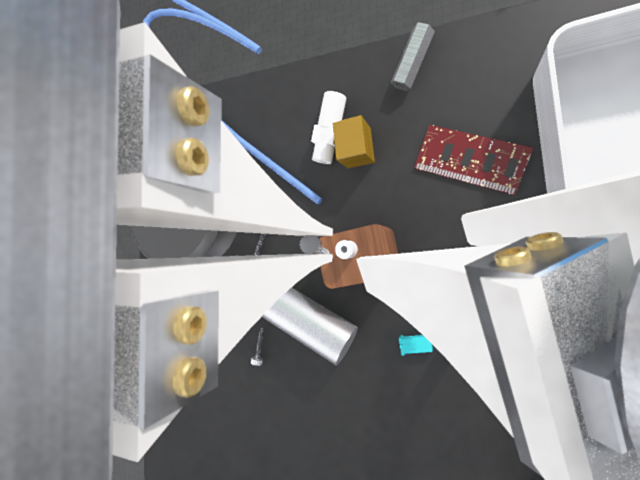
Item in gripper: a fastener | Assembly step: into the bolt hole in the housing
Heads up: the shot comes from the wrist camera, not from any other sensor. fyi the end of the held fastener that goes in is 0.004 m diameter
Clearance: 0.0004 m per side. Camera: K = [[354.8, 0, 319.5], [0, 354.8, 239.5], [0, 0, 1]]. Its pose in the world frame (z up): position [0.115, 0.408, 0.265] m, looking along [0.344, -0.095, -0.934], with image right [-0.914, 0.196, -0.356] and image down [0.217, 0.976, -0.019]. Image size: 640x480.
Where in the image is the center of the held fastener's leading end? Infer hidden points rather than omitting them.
[325, 253]
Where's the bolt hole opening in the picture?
[343, 249]
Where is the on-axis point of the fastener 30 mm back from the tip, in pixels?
[309, 244]
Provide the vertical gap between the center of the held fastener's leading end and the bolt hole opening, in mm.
38 mm
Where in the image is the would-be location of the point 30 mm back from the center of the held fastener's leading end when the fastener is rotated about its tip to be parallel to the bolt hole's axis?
[303, 254]
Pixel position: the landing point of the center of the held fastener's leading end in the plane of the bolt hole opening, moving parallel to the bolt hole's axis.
[346, 252]
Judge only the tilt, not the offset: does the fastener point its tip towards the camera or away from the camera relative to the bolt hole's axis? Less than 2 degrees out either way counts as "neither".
away
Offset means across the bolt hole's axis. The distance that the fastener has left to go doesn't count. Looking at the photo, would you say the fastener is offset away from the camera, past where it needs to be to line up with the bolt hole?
No
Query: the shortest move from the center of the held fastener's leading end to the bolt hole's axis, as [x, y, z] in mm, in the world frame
[1.3, -2.0, 0.0]
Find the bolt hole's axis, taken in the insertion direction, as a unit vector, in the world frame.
[0.00, 0.00, -1.00]
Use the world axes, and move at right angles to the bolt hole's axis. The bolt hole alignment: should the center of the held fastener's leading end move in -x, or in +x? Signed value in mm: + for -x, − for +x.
-1
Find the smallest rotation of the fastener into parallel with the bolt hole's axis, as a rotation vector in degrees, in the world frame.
[-8, 7, 0]
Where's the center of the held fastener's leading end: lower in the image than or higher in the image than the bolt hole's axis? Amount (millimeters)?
lower, 2 mm
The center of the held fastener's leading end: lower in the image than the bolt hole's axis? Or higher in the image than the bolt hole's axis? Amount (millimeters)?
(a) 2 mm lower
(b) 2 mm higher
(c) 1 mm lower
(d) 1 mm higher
a
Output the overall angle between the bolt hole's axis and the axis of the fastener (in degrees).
11 degrees
